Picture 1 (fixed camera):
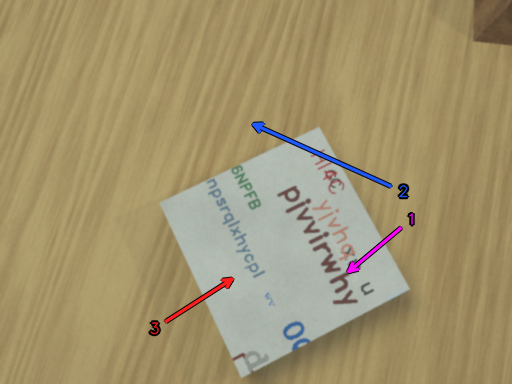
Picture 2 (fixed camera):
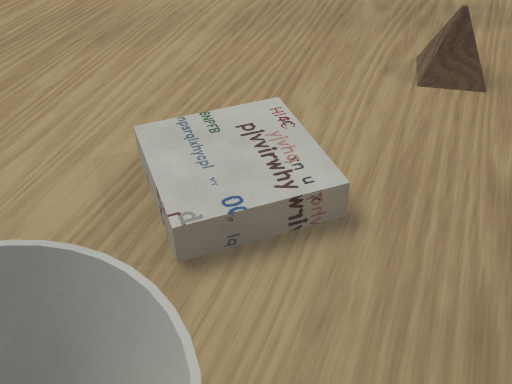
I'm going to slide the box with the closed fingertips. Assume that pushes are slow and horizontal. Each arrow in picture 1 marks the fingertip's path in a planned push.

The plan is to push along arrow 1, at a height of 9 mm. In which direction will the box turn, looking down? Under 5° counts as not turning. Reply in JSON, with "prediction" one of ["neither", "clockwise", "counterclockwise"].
{"prediction": "clockwise"}
